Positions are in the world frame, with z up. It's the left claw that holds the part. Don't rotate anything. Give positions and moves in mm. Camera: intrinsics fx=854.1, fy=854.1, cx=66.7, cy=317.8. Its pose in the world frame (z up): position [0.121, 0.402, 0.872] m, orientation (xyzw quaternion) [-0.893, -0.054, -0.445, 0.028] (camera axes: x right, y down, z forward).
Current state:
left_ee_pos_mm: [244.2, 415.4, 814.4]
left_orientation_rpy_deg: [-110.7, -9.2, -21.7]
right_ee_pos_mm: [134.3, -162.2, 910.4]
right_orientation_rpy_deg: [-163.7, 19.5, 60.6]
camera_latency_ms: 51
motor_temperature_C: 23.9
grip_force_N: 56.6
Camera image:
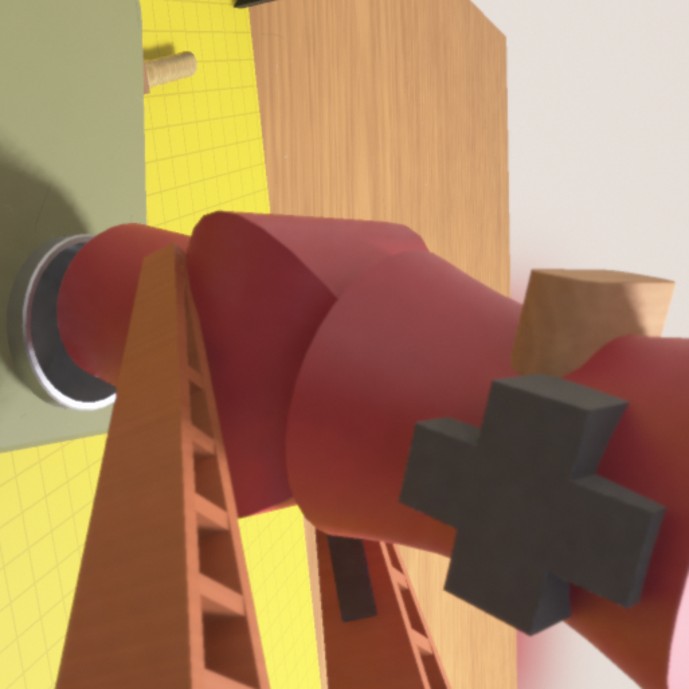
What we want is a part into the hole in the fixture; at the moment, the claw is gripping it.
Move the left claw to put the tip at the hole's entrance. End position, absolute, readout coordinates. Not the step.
[243.1, 411.3, 809.7]

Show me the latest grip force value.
56.6 N
